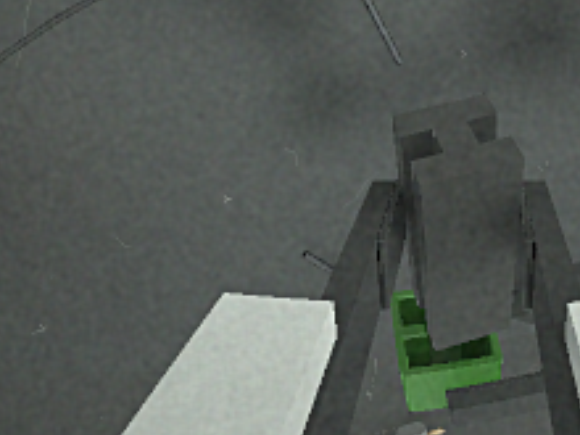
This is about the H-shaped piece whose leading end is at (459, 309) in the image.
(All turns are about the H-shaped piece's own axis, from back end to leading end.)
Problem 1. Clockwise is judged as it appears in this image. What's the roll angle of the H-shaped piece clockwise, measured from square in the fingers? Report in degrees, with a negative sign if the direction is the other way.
-20

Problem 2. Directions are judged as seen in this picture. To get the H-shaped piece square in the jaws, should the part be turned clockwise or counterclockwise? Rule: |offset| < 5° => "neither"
Clockwise
